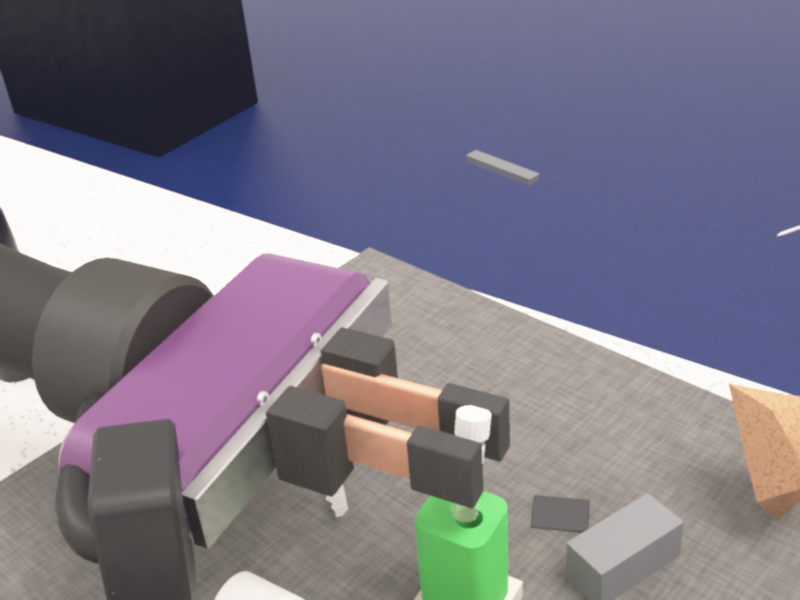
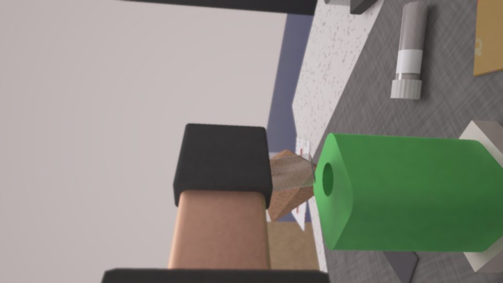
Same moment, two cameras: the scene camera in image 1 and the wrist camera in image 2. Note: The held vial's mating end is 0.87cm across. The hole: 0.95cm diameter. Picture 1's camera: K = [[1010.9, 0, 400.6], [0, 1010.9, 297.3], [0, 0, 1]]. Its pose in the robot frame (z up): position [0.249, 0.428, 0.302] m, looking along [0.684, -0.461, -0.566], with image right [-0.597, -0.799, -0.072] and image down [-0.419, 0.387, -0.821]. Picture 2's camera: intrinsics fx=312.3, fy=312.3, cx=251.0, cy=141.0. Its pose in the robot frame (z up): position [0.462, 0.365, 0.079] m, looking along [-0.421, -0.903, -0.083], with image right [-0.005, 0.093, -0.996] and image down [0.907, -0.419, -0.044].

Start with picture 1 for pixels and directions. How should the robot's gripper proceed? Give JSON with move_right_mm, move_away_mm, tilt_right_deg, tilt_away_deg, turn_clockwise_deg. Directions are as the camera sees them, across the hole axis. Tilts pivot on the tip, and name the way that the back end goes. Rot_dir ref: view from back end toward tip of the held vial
{"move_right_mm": 1.6, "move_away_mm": 3.4, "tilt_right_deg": -7, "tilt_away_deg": -14, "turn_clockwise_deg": 0}
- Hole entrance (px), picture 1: [469, 517]
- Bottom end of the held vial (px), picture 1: [464, 515]
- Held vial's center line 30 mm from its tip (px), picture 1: [471, 433]
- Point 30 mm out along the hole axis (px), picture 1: [466, 451]
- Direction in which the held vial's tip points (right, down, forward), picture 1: [-0.06, 0.93, 0.35]
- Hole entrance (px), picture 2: [327, 179]
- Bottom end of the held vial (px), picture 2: [312, 168]
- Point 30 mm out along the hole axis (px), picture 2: [220, 175]
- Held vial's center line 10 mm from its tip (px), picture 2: [276, 174]
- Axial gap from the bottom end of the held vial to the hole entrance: 5.0 mm
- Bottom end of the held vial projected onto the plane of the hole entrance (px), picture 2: [330, 169]
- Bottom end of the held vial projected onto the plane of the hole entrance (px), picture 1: [464, 525]
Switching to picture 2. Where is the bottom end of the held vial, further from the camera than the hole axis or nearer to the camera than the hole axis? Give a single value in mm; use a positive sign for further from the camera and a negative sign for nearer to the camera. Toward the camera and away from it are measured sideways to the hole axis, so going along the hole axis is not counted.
-2.6
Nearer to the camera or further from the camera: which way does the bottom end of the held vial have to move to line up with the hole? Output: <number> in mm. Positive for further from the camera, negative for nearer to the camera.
2.6
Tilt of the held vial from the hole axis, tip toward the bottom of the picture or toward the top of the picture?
Up
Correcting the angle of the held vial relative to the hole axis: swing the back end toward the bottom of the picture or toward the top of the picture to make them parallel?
Up
